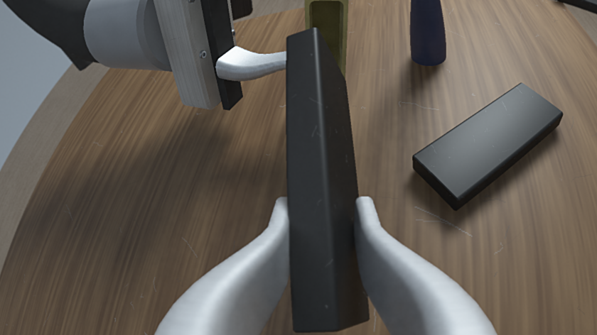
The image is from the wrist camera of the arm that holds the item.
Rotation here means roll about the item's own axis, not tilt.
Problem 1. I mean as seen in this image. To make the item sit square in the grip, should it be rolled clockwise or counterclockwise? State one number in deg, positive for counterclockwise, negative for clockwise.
-20.3
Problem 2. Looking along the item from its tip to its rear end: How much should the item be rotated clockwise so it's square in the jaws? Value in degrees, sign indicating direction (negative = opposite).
-20.3
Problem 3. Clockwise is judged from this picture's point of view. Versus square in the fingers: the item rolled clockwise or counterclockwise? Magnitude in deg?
Counterclockwise, 20.3°
